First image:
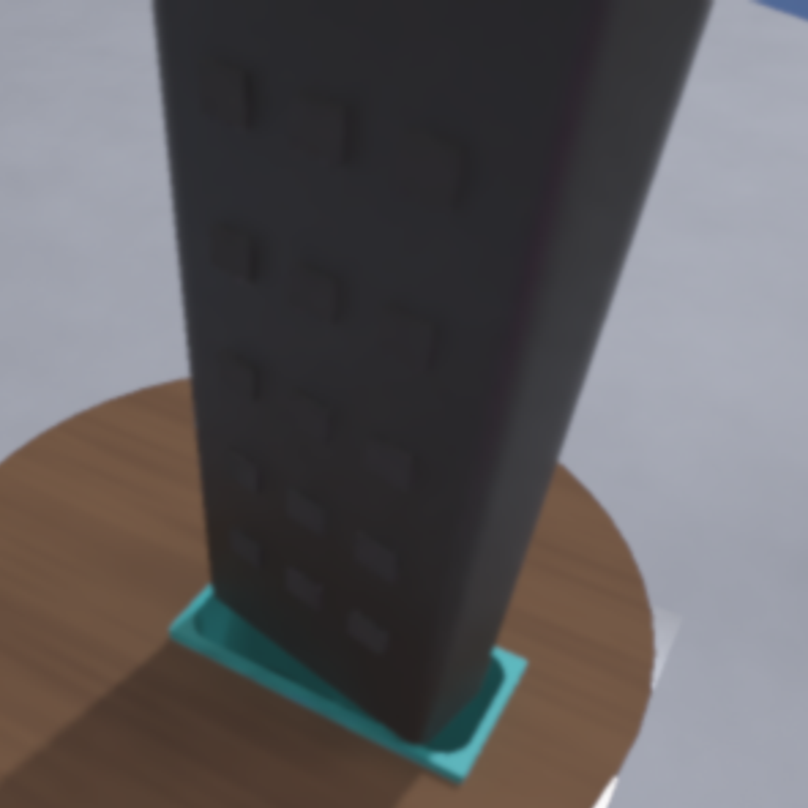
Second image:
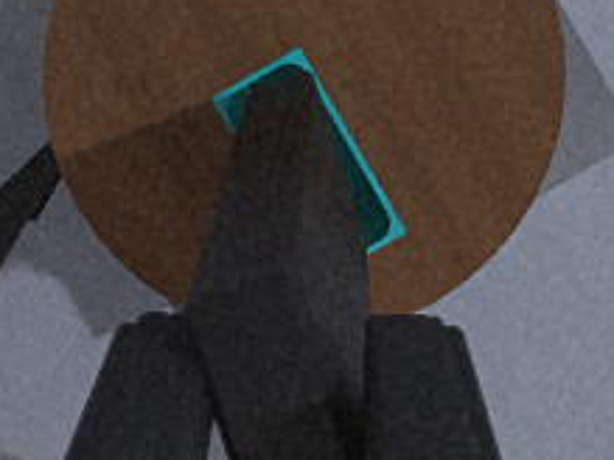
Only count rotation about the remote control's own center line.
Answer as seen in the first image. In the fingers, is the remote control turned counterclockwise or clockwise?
Counterclockwise
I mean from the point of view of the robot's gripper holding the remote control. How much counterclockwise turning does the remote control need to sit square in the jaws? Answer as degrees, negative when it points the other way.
-19.1
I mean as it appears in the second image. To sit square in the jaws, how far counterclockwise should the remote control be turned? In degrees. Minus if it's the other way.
-19.1
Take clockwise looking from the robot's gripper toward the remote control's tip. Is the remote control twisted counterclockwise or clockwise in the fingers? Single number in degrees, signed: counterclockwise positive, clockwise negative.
+19.1
